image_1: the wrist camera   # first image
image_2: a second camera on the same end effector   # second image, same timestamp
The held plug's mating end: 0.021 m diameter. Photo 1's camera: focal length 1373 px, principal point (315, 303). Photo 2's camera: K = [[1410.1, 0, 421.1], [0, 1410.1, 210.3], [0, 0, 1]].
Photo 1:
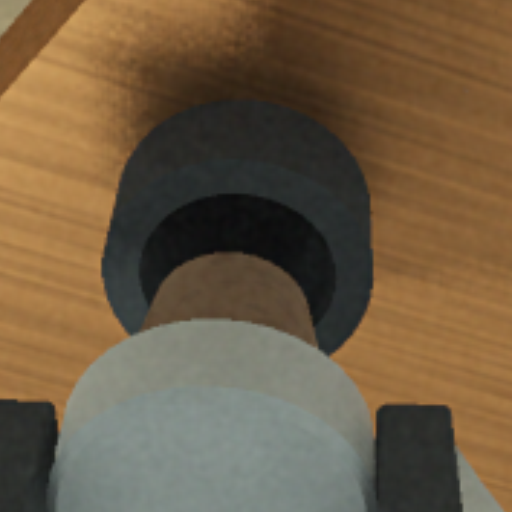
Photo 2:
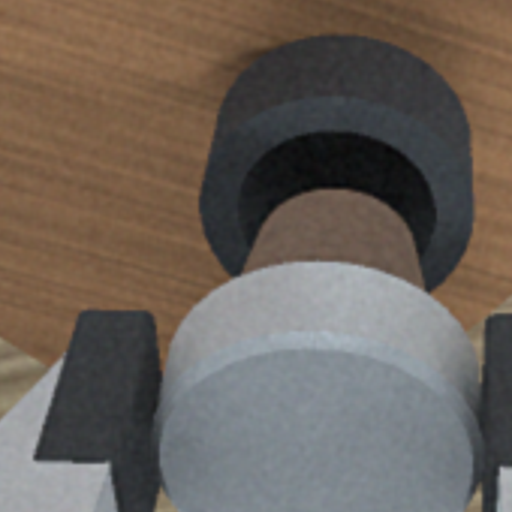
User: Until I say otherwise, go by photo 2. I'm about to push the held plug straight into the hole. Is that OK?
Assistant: Yes. It's lined up and straight, so slide it straight in.

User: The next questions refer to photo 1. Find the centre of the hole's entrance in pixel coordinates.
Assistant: (237, 277)

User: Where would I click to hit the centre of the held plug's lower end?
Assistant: (231, 318)

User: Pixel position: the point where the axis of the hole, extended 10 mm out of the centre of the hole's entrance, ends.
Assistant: (232, 332)

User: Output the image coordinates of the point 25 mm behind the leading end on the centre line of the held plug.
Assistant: (215, 480)

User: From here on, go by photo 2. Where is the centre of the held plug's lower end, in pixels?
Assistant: (336, 254)

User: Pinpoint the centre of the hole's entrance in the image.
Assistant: (336, 214)

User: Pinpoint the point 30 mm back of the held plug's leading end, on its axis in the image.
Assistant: (316, 463)

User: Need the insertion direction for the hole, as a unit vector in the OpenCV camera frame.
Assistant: [0.01, -0.58, 0.81]

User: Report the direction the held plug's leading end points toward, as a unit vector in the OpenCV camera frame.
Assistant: [0.01, -0.58, 0.81]

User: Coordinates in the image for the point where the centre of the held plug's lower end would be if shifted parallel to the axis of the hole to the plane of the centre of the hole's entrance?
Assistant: (339, 213)

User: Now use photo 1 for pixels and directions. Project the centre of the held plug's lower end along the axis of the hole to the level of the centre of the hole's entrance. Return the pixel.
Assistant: (234, 278)
